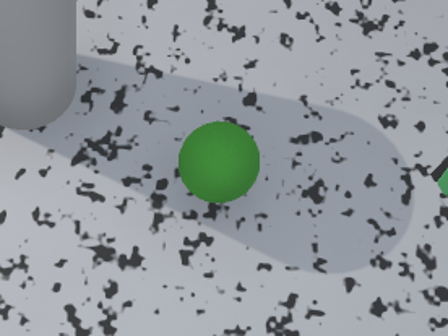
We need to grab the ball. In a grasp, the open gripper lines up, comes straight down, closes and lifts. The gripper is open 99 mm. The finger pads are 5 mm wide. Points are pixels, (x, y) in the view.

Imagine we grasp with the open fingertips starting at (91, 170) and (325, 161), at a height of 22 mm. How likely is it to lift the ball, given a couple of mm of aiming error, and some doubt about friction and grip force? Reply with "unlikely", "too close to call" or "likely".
too close to call
